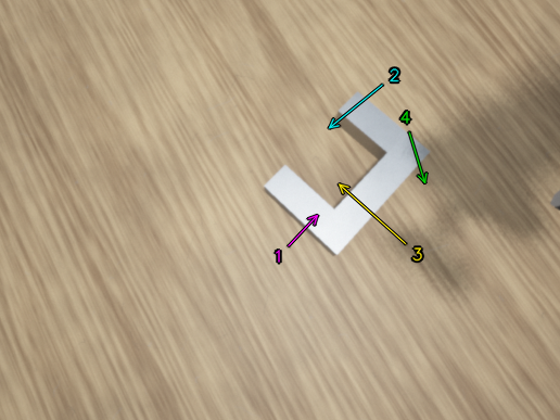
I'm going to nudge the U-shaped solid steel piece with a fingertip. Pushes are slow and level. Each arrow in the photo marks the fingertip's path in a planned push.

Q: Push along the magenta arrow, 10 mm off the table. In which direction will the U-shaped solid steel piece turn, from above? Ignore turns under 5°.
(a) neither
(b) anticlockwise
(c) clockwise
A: a
